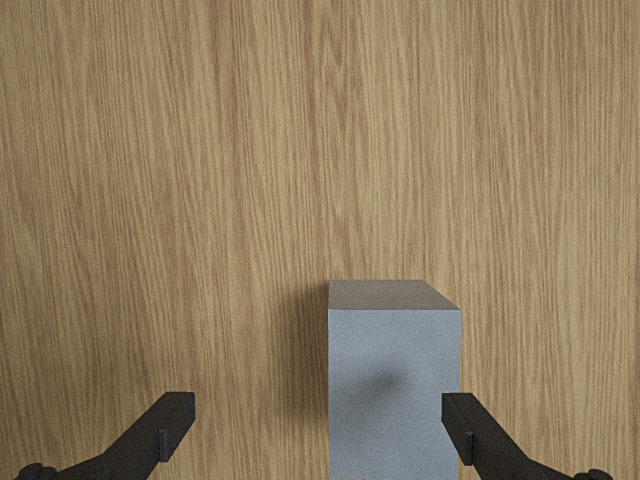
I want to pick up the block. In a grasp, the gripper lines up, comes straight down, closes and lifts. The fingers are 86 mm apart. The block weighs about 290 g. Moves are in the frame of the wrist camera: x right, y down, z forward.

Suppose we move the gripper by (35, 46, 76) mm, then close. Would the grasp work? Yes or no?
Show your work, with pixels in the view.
Open fingertips: (302, 428) and (460, 429)
Their height above the table: 33 mm
Way in: clear.
The fingers overlap it by 37 mm from their tips.
Width at the pads: 57 mm
Once gripped, the pads press on it head-on.
Weight: about 290 g
Center of mass: (383, 363), 38 mm horizontally from the middle of where it's gripped
The pads can hold that.
Answer: Yes
